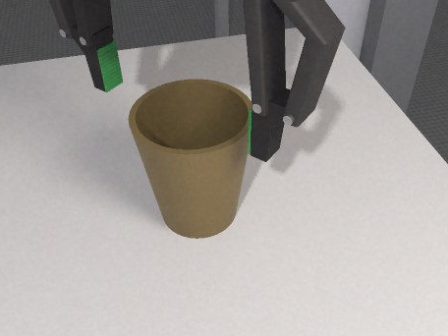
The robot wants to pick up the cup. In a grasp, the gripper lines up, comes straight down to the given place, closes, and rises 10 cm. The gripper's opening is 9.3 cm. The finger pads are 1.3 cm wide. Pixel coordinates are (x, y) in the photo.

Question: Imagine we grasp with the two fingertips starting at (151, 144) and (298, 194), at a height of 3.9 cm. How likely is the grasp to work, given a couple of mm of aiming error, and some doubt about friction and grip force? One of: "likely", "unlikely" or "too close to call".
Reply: too close to call
